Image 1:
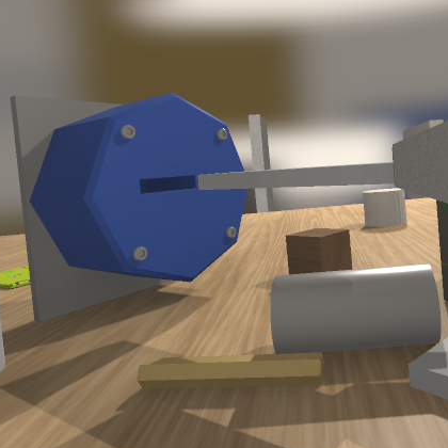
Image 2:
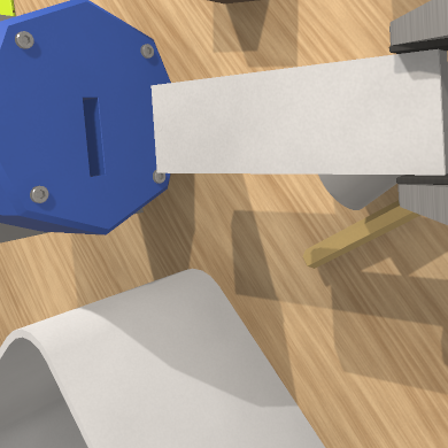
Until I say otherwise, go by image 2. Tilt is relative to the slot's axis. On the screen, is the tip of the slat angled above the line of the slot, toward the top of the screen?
Yes
